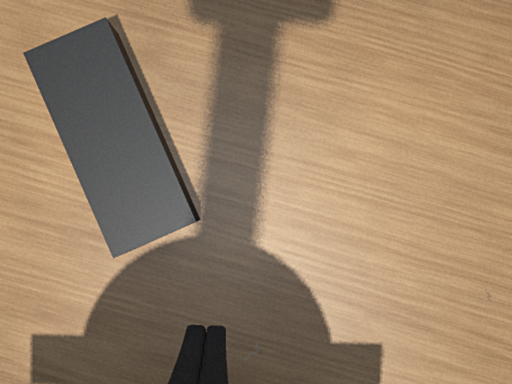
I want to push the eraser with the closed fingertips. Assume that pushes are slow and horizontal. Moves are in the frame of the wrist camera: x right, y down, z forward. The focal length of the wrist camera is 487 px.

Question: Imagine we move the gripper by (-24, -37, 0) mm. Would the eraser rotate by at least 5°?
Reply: Yes
